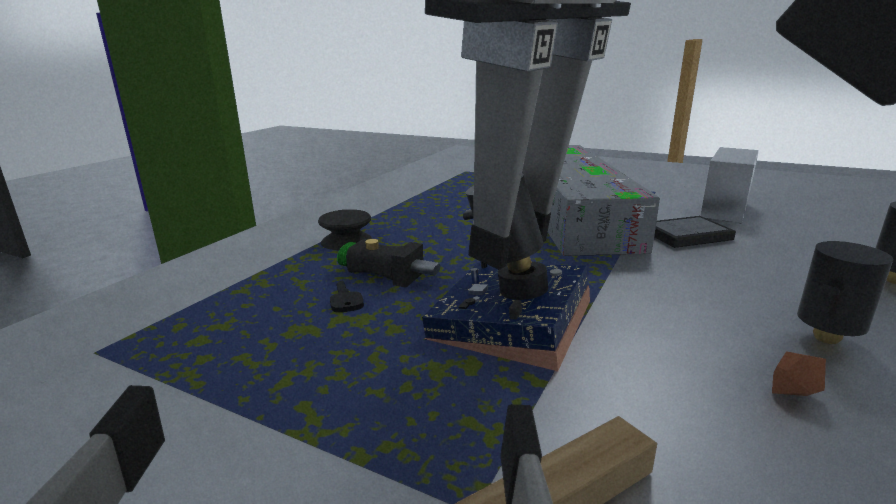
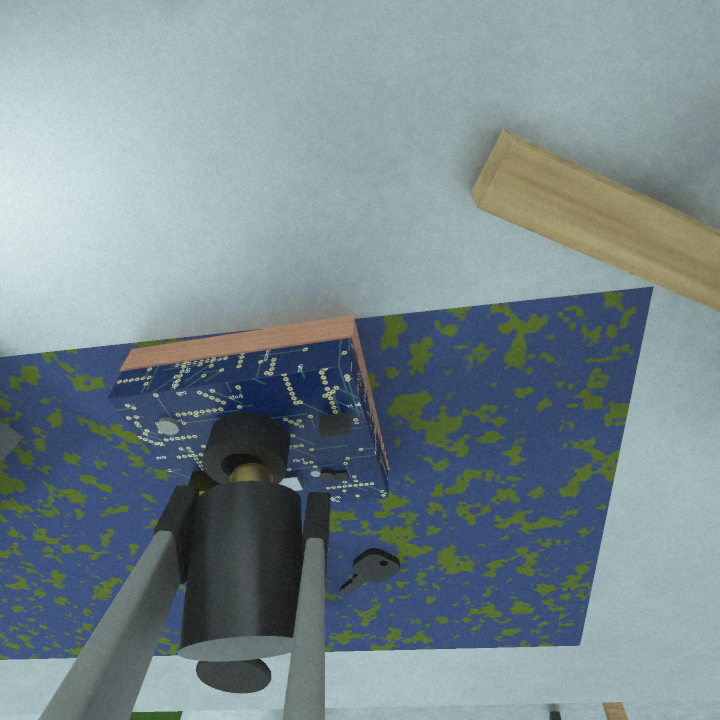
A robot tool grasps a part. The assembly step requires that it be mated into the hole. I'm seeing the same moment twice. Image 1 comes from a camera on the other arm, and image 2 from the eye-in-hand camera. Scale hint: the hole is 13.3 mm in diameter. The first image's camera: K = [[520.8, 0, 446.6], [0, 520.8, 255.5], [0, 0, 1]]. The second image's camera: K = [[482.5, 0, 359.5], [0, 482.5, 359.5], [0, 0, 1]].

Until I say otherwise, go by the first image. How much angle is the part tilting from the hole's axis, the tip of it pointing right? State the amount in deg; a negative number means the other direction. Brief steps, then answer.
Tip at [520, 268]
10 mm back along its center line: [515, 251]
If it were straight, that would be at [518, 250]
The difference has a component of 3.5 px left
At about 1.94 px/mm, that's 3.5 / 1.94 = 1.8 mm
Its rear end leans asin(1.8 / 10) = 10° that way, so its tip points right
Final answer: 10

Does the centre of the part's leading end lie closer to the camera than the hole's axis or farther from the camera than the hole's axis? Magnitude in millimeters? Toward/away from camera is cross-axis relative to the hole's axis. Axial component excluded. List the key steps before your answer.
The first image: tip at [520, 268], hole at [521, 269]
The second image: tip at [251, 471], hole at [244, 467]
Let g be the gap along the axis, d the offset away from the first image's camera, and s the offset to the right in the first image
s ≈ -0.5 mm
In the first image it looks 0.8 mm out along the axis: 0.93 g + 0.37 d = 0.8
In the second image it looks 2.4 mm across the axis (right is positive): -0.67 d - 0.74 s = 2.4
Solving: g = 2.1 mm, d = -3.0 mm
Final answer: 3.0 mm closer

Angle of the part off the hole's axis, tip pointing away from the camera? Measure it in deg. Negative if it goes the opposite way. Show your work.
If it were straight, the part would be seen about 69° from end-on
It's seen about 68° from end-on
Its rear end leans 69 - 68 = 1° closer to the camera, so its tip points farther from the camera
Final answer: 1

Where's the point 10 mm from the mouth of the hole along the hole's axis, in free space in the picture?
[520, 252]

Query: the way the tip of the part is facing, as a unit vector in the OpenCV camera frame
[0.32, 0.89, 0.31]

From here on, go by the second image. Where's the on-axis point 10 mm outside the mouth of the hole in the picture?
[237, 495]

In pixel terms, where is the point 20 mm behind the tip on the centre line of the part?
[248, 536]

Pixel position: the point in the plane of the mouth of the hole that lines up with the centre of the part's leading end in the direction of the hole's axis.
[253, 465]

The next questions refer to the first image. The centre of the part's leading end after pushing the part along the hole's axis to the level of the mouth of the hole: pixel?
[521, 272]

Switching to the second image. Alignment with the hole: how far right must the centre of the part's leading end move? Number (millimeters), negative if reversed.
-2.5

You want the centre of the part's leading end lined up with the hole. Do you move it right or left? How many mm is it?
2.5 mm left

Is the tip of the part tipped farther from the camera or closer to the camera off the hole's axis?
closer

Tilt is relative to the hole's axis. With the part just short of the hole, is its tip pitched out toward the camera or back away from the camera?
Out toward the camera
